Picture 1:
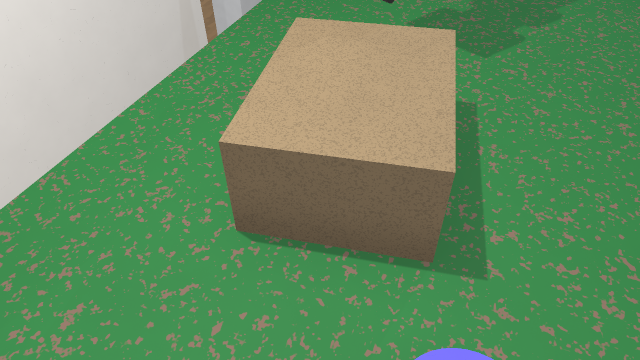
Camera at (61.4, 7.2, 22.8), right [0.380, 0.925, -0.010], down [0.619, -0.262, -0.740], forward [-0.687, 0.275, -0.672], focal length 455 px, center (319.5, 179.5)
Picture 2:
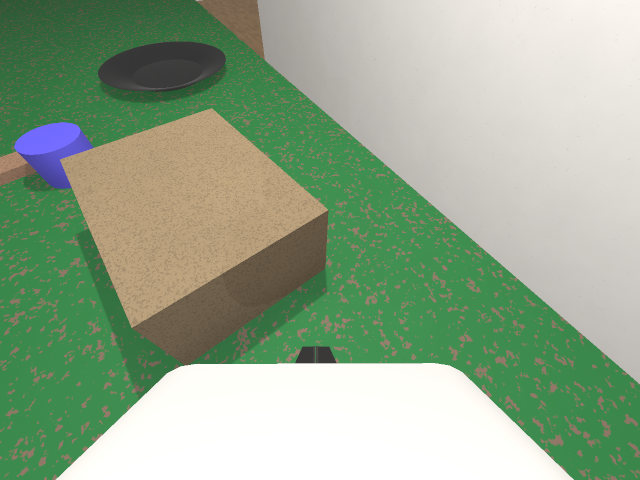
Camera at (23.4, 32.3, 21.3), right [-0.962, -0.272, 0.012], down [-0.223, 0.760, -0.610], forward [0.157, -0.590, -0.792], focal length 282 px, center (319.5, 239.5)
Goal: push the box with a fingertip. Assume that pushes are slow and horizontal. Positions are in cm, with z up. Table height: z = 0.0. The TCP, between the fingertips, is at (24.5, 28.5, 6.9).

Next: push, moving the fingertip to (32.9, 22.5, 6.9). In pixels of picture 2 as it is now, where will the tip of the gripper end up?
(218, 229)

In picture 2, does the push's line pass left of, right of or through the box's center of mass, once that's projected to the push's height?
Through it

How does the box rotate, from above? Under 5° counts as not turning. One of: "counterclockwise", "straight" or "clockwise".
straight

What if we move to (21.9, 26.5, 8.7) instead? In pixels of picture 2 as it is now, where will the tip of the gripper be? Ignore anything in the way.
(381, 318)

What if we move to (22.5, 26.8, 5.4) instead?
(358, 342)

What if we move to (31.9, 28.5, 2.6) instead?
(207, 342)

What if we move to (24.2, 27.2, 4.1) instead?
(327, 348)

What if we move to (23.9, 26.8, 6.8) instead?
(336, 327)

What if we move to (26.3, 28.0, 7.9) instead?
(282, 328)

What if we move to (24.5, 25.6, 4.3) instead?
(328, 321)

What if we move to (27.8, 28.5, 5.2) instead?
(259, 347)
